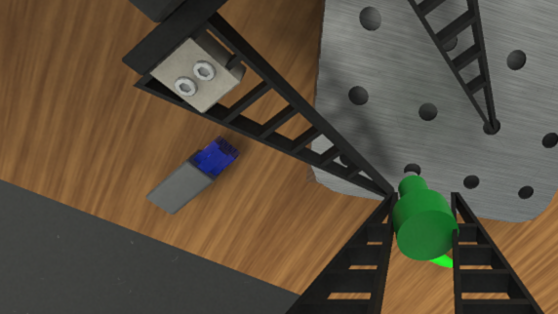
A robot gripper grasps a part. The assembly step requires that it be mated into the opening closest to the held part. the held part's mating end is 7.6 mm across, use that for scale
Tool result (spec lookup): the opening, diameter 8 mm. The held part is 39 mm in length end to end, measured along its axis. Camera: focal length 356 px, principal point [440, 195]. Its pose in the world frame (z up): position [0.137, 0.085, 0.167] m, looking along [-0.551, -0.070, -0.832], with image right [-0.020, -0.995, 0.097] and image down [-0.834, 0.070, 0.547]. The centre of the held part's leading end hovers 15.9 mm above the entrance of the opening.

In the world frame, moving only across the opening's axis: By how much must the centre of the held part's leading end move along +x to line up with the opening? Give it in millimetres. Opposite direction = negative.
-5.0
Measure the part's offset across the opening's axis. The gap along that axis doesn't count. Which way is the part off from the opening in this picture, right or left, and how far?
Left, 1.4 mm
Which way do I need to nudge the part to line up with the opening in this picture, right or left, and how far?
Right, 1.4 mm
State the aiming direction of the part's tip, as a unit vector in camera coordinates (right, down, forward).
[-0.23, -0.52, 0.82]
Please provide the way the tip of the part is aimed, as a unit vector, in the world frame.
[-0.02, 0.13, -0.99]
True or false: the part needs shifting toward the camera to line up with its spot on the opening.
False
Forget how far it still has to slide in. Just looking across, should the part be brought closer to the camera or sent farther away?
farther away
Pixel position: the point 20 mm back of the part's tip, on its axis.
[418, 205]
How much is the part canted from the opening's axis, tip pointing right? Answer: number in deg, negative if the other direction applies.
-8
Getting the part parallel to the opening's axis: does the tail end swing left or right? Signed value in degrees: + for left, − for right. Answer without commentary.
8
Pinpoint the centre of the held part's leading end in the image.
[409, 179]
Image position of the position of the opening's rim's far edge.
[412, 178]
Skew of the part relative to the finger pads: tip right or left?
Left
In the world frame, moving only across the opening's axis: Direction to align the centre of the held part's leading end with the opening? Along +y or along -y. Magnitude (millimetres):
1.3 mm -y
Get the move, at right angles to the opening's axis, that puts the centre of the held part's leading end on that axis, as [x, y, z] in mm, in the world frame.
[-5.0, -1.3, 0.0]
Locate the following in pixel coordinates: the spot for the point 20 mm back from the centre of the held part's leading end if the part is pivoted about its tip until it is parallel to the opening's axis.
[411, 206]
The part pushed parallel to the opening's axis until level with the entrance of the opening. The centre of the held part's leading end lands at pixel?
[408, 161]
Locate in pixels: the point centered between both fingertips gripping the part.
[424, 198]
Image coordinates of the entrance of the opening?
[412, 170]
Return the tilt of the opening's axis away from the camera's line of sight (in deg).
29
